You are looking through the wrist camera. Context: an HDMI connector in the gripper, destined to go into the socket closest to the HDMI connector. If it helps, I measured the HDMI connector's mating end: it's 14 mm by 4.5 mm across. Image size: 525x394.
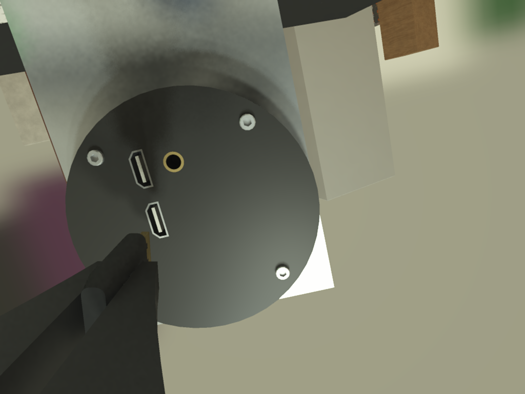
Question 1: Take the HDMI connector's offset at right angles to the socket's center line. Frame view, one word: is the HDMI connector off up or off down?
down
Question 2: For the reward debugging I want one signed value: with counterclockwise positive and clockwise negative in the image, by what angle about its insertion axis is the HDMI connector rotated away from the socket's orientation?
-14°
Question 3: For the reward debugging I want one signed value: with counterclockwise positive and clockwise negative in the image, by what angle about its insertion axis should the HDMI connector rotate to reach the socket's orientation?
14°
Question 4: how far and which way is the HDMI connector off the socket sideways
1 mm right
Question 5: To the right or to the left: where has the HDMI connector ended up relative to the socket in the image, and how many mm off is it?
To the right, 1 mm
